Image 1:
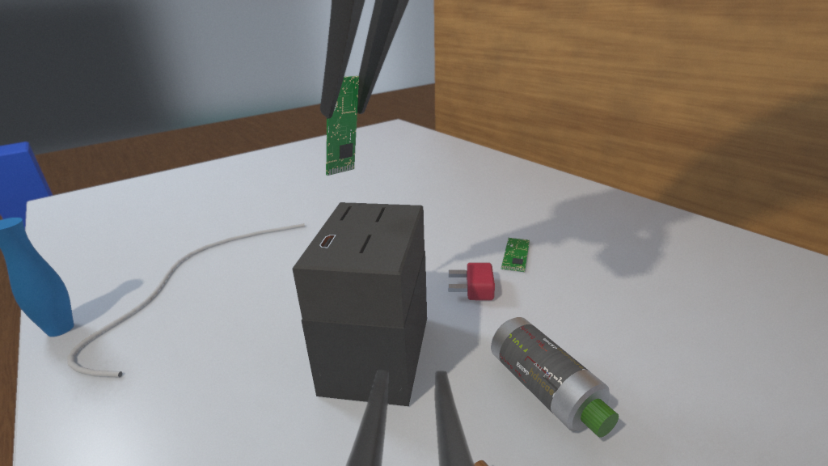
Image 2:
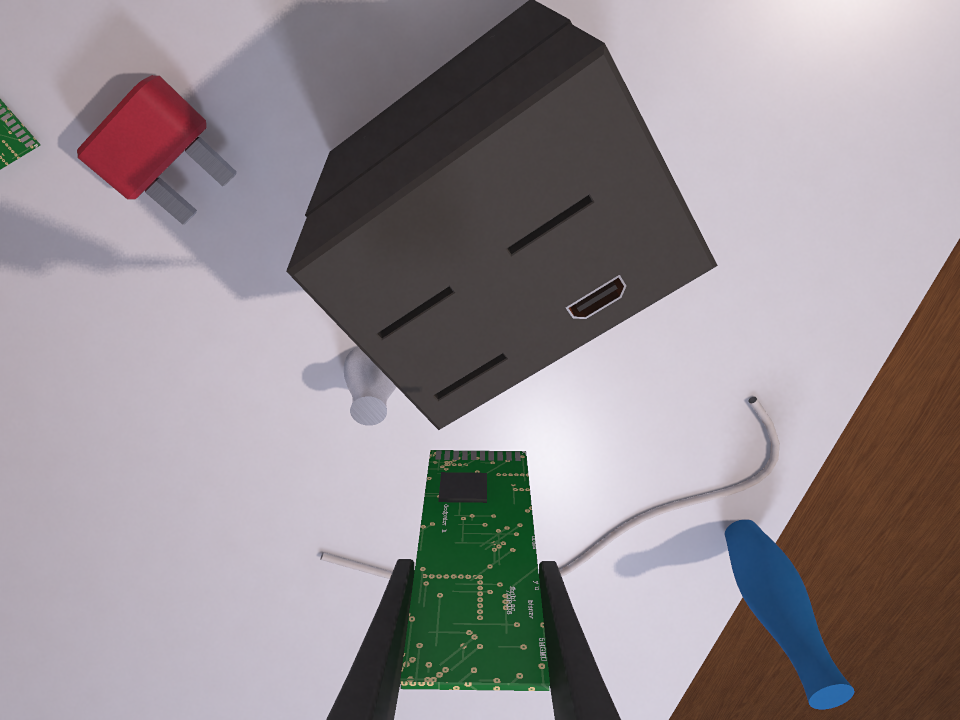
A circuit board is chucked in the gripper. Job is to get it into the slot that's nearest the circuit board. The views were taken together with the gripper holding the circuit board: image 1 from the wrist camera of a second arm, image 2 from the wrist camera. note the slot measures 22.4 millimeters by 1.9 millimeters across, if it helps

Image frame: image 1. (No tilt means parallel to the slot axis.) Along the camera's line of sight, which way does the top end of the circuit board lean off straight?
Toward the camera
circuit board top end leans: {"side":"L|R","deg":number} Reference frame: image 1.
{"side":"R","deg":8.1}
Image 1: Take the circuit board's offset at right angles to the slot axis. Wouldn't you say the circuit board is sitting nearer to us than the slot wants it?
No
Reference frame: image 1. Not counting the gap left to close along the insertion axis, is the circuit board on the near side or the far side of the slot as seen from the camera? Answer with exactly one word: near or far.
far
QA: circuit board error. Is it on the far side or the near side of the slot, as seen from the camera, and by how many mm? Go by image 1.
Far side, 1 mm
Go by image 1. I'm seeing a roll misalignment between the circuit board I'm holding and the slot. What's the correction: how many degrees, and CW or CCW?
34.9° CCW
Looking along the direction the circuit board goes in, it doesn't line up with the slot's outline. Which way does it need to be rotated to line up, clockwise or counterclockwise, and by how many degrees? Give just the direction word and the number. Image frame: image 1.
counterclockwise 34.9
